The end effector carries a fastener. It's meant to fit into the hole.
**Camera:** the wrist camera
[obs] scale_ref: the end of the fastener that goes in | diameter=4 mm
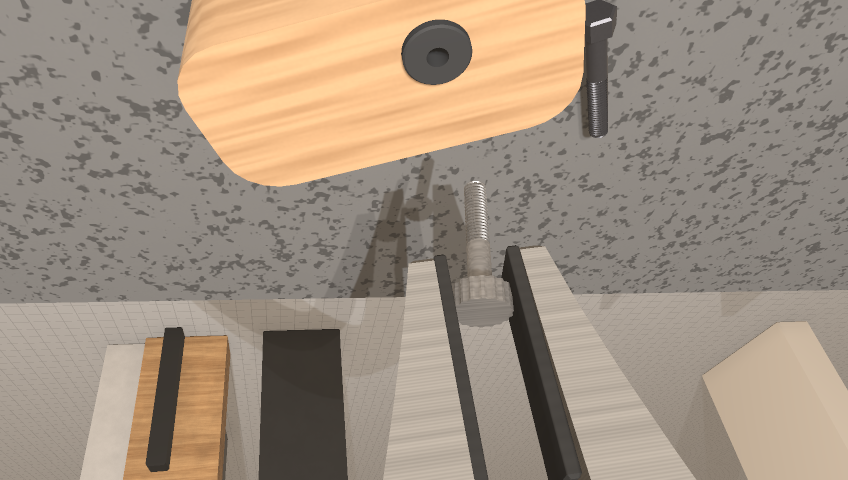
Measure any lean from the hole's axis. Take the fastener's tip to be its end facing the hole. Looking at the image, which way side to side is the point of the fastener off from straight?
Right
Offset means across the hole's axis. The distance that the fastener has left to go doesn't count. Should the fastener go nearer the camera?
Yes
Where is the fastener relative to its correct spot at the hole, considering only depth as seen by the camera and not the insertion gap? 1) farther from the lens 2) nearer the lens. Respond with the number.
1
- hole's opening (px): [437, 57]
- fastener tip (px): [474, 187]
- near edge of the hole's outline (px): [435, 48]
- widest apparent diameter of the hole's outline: 23 px
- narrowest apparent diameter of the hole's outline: 19 px
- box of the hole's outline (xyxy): [426, 47, 449, 67]
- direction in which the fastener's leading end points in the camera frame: [0.01, -0.82, 0.58]
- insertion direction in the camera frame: [-0.13, -0.80, 0.58]
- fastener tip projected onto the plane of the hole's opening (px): [453, 101]
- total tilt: 8.2°
